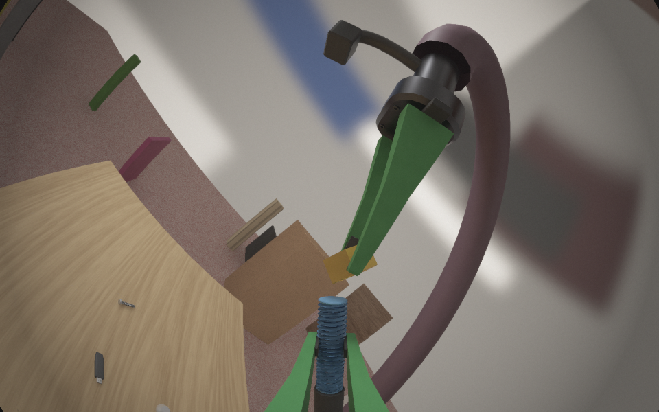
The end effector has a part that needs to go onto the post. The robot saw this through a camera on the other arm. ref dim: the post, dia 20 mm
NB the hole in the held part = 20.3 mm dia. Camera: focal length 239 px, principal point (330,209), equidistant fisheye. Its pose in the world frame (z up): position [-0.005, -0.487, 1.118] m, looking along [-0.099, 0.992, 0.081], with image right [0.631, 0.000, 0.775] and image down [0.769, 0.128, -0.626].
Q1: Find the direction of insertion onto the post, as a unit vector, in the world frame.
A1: [0.75, 0.00, -0.66]
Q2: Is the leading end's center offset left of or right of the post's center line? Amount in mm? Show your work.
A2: Leading end at (354,275), post at (333,299)
Gap along the axis ≈ 15.5 mm
Pushed straight on, it lands at (353,296)
Its miss has a component of 20.6 px right
Scale that way ≈ 1.48 px/mm
Offset = 20.6 / 1.48 = 13.9 mm
Answer: right, 13.9 mm
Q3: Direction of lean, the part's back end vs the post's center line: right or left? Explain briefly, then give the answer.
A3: Leading end at (354,275)
10 mm back along its center line: (349,261)
If it were straight, that would be at (355,260)
The difference has a component of 6.0 px left
At about 1.45 px/mm, that's 6.0 / 1.45 = 4.1 mm
Its back end leans asin(4.1 / 10) = 24° that way, so its leading end points right
Answer: left
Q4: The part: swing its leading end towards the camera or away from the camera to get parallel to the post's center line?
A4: away
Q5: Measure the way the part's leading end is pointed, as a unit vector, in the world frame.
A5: [0.94, -0.19, -0.28]
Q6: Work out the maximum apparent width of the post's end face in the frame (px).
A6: 28 px
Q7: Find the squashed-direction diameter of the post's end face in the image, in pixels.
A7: 7 px
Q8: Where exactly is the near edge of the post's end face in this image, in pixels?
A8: (332,302)
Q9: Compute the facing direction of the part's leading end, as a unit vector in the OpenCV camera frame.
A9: [0.37, 0.88, -0.30]
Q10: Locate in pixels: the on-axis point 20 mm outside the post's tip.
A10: (334,269)
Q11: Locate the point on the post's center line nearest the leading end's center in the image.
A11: (333,276)
